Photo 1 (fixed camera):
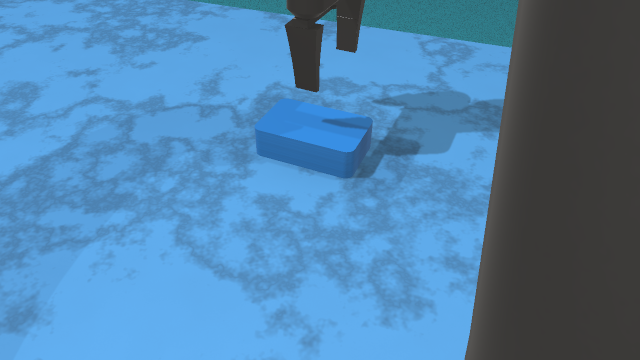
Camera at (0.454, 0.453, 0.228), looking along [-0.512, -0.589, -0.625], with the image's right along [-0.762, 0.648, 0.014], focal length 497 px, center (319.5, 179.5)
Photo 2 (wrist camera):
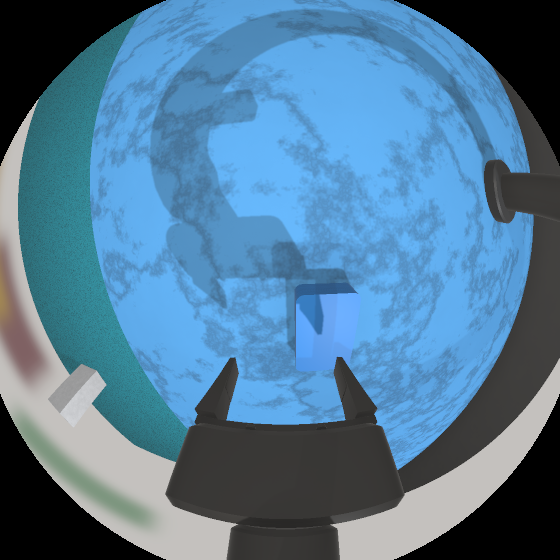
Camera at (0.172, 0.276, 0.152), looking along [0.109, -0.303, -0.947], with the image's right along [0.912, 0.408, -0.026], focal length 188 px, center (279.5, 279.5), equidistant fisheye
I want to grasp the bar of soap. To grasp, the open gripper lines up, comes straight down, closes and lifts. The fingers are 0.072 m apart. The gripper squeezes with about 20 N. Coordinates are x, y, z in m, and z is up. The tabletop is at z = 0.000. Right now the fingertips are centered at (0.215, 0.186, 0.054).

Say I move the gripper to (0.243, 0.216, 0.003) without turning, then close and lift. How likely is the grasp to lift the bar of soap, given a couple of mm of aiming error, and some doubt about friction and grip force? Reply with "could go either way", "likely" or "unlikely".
likely

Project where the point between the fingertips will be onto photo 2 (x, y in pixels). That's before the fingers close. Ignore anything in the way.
(327, 314)

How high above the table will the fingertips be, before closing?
0.003 m
